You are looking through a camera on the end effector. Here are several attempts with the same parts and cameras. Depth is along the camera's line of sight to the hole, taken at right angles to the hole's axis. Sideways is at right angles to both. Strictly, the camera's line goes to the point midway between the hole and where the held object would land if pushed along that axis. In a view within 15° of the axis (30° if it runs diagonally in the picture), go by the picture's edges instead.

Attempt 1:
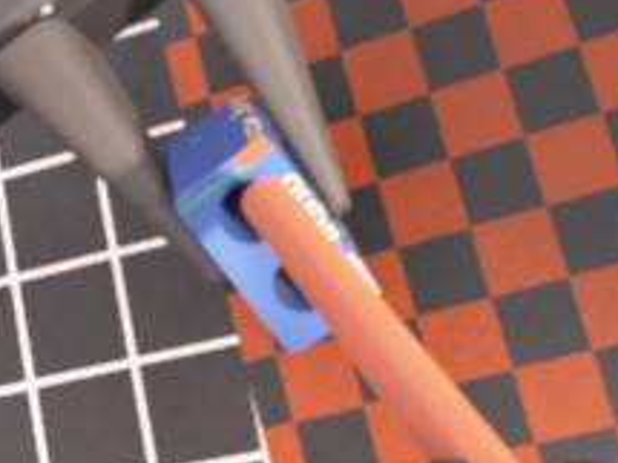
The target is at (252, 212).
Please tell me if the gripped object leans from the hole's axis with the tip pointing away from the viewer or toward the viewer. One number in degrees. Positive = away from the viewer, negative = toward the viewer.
-12.3

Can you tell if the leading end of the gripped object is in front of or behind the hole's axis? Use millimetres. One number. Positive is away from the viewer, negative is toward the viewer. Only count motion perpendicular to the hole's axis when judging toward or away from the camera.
-7
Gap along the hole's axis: 12 mm

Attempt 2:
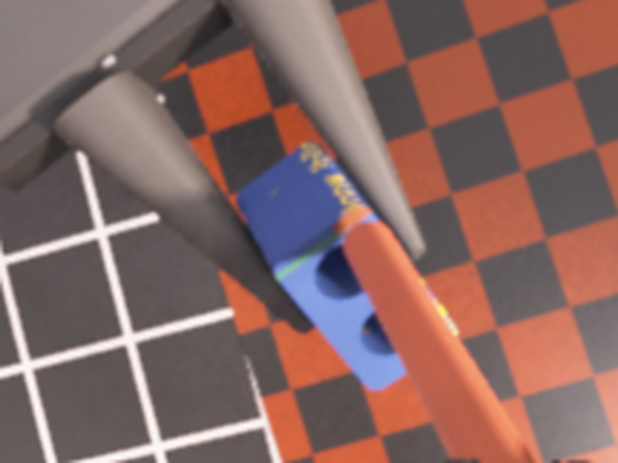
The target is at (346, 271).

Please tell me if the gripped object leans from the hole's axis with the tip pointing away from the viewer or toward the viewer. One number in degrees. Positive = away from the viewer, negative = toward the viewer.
9.5

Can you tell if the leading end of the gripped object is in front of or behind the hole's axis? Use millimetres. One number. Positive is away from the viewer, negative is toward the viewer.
-11
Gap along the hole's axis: 10 mm

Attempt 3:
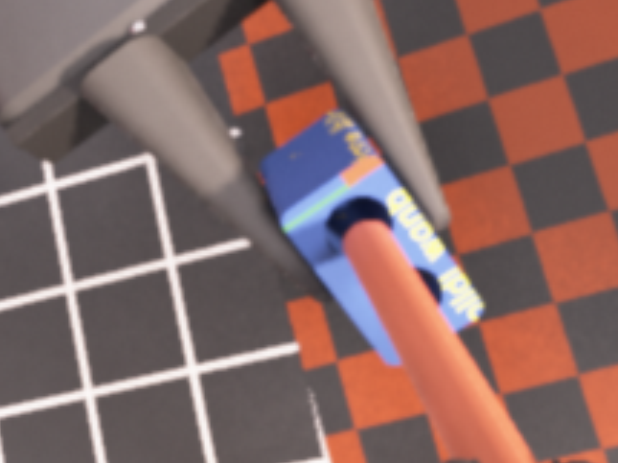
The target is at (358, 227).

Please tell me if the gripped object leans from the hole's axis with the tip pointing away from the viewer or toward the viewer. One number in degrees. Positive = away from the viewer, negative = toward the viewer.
0.0

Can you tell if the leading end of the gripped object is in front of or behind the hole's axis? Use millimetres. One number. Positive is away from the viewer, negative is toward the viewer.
0
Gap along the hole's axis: 9 mm

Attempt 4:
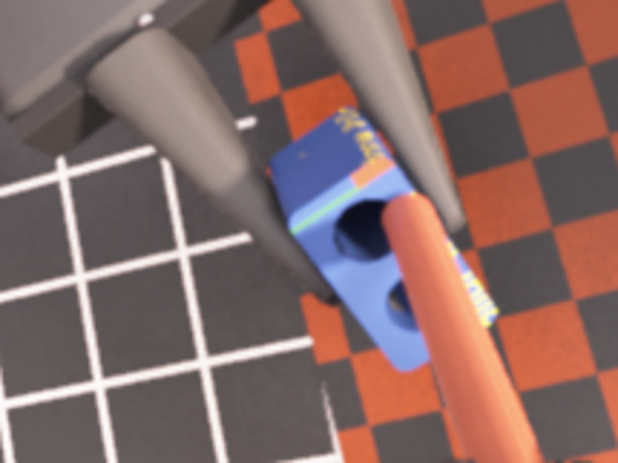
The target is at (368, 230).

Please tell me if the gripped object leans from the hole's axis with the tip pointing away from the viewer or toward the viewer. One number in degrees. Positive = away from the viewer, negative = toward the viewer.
-0.8
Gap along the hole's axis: 2 mm

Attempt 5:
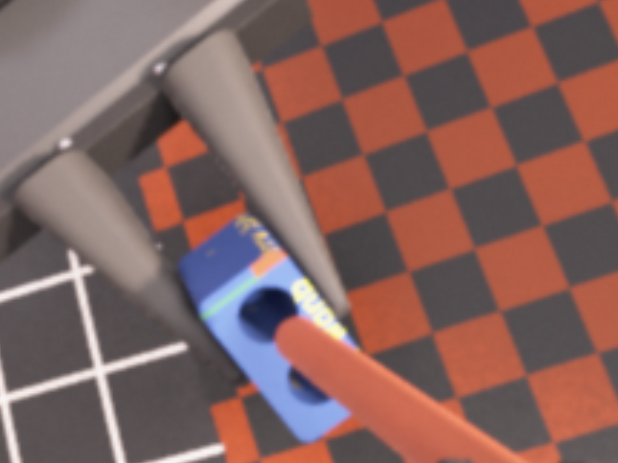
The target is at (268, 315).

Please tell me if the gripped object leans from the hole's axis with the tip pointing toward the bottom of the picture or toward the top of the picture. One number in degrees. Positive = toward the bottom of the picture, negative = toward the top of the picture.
7.3

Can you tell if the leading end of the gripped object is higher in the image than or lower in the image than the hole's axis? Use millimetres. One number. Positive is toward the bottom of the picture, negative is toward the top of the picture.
-5
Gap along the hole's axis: 29 mm

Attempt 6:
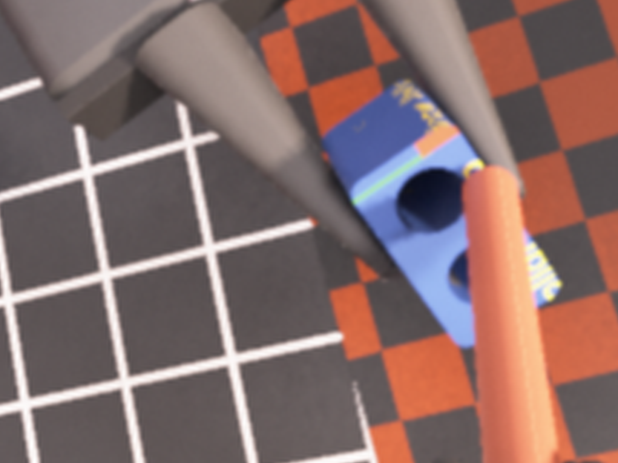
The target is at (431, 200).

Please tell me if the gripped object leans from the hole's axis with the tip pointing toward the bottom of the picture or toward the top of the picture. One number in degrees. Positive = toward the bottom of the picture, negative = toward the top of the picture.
-8.9

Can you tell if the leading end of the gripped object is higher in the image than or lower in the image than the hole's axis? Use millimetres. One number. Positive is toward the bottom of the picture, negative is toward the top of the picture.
-4
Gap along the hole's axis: 5 mm

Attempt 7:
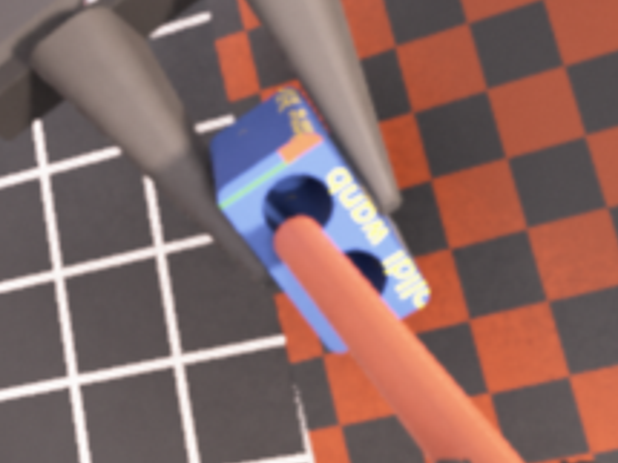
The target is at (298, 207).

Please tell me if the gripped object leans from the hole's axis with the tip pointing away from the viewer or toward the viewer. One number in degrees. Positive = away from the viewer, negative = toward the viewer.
-4.9

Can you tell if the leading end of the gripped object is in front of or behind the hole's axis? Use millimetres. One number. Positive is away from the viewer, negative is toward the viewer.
6
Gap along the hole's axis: 4 mm

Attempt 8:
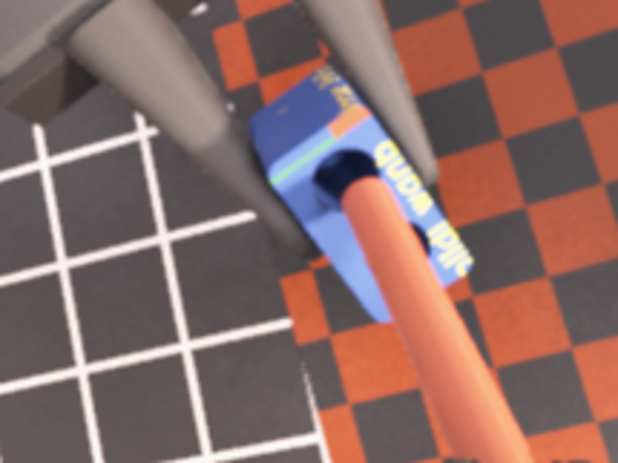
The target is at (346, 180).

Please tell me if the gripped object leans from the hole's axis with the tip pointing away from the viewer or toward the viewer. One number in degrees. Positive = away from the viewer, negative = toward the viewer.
-5.8
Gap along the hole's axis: 12 mm
